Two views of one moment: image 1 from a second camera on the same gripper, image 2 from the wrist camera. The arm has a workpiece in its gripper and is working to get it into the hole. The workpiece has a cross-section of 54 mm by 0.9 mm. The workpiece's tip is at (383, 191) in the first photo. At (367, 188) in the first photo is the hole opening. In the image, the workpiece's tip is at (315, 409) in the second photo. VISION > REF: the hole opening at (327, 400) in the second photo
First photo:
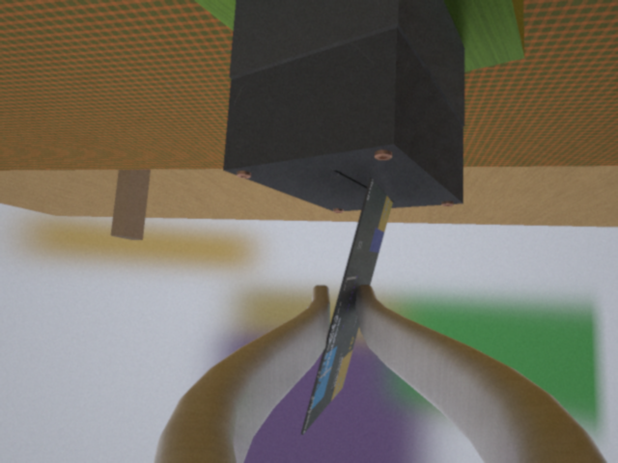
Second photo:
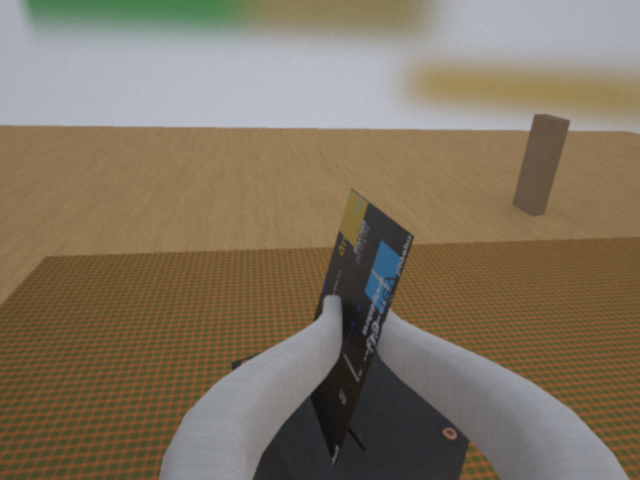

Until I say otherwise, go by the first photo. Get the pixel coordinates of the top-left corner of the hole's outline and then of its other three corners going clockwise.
(334, 171), (337, 170), (394, 201), (390, 201)
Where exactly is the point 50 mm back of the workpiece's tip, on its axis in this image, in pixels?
(349, 317)
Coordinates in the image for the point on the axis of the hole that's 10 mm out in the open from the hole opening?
(367, 212)
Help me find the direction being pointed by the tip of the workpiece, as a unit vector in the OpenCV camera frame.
[0.26, -0.97, -0.01]
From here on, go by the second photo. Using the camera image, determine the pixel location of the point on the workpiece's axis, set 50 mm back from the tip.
(348, 300)
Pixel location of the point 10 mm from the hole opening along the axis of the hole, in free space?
(328, 382)
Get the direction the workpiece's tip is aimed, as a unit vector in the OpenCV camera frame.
[-0.25, 0.92, 0.29]
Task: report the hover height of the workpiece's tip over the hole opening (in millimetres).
3 mm
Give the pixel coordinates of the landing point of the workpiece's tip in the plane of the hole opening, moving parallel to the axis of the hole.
(314, 415)
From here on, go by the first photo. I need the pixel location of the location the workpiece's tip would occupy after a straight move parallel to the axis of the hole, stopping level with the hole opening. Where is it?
(383, 183)
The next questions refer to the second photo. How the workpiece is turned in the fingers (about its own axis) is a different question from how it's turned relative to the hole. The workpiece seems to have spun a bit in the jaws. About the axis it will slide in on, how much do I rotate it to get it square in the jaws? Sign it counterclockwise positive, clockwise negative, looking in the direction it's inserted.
-17°
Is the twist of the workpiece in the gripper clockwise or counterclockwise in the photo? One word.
counterclockwise
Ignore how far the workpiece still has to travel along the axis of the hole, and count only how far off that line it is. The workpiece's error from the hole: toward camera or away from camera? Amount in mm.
Toward camera, 9 mm.
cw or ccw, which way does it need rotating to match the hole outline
ccw
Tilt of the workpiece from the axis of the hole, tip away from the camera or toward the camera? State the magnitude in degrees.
toward, 8°
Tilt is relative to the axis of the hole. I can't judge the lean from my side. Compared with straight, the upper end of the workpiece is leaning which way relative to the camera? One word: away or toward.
away
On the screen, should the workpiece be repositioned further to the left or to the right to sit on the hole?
It should be repositioned further to the right.
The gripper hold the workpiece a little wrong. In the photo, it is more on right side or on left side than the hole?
Left side
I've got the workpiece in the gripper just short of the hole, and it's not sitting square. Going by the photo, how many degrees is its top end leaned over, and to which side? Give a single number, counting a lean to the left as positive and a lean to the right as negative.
-12°
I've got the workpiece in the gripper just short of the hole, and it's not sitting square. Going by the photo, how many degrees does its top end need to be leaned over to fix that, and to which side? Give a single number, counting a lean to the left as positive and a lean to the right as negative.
12°
